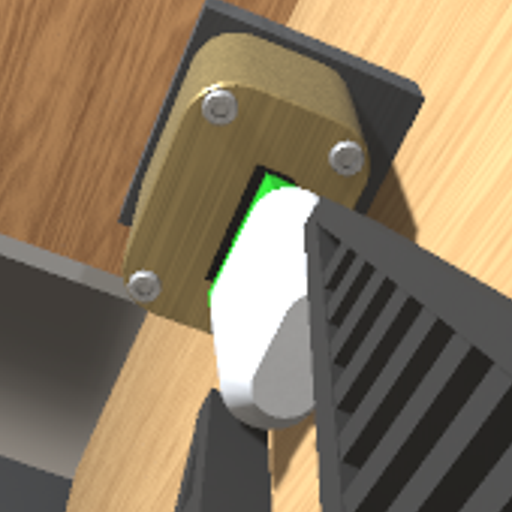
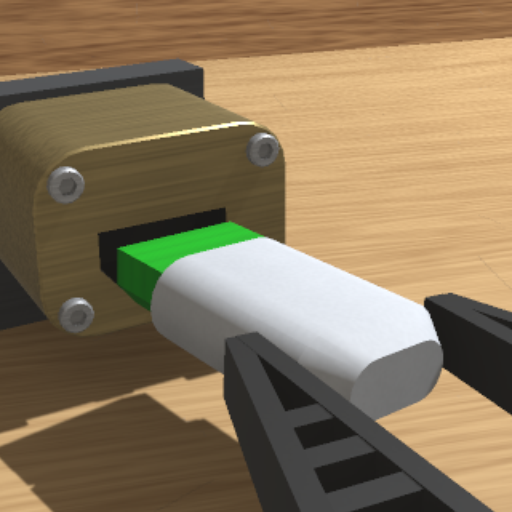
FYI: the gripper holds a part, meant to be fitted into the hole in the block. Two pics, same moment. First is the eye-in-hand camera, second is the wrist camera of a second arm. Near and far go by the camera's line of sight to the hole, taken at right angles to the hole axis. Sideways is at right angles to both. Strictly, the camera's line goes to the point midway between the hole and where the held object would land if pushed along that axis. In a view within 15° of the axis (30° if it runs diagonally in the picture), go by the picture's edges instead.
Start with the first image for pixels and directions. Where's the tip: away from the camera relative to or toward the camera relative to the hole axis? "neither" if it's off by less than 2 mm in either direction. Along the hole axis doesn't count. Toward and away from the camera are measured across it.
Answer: neither

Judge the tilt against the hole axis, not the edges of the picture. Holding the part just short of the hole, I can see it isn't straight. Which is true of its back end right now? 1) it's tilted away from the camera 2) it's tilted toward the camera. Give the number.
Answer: 2

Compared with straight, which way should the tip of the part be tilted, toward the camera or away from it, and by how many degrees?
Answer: Toward the camera, 9°

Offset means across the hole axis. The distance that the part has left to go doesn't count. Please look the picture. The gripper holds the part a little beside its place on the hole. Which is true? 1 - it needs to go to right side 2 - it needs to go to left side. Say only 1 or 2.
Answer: 2

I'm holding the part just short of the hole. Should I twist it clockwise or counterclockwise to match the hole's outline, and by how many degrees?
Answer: Counterclockwise, 3 degrees.

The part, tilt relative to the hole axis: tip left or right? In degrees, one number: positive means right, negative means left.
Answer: -5
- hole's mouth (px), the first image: [259, 233]
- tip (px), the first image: [264, 245]
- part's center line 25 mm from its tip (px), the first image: [280, 292]
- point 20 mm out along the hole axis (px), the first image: [260, 286]
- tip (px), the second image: [174, 262]
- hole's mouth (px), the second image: [165, 249]
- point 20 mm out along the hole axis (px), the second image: [218, 292]
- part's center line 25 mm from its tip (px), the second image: [271, 313]
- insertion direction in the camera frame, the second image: [-0.43, -0.29, 0.86]
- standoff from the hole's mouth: 4 mm
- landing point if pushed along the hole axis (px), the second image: [165, 254]
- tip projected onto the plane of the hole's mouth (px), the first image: [263, 236]
